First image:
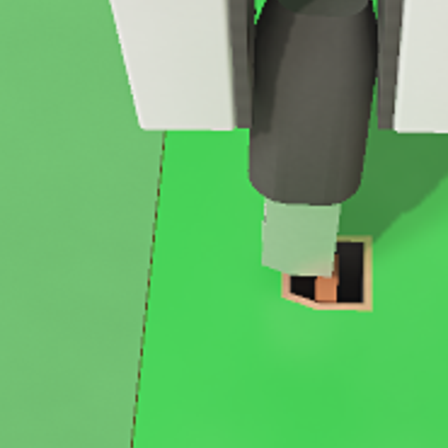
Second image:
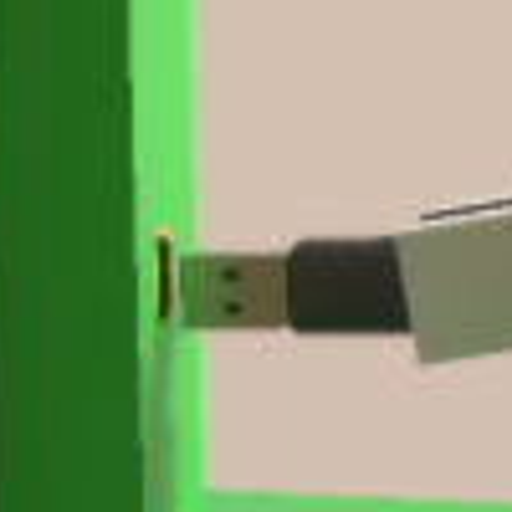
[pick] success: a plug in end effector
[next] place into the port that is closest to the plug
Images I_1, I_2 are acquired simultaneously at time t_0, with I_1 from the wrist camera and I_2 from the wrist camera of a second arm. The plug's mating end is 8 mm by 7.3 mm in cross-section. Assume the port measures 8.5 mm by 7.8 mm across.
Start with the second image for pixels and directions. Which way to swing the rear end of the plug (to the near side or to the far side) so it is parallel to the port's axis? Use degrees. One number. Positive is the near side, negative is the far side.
-4

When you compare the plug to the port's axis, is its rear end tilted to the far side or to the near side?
Near side

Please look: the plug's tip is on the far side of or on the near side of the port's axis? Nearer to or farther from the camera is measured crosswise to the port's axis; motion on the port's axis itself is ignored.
Far side

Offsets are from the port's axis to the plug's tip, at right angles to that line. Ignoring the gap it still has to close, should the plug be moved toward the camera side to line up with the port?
Yes
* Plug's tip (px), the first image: x=296, y=247
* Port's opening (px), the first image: x=327, y=272
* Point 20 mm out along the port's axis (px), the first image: x=330, y=139
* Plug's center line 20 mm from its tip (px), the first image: x=310, y=112
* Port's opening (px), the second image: x=164, y=275
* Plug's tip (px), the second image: x=188, y=289
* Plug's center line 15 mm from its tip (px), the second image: x=325, y=286
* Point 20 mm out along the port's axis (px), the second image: x=351, y=271
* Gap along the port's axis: 1.9 mm
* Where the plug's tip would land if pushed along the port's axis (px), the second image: x=170, y=289
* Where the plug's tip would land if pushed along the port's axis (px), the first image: x=296, y=258

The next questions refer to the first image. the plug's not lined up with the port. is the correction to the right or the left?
to the right

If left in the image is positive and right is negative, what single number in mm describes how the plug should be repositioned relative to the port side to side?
-3.2 mm

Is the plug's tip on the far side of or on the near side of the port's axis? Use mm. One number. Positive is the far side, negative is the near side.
1.8

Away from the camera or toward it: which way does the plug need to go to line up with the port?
toward
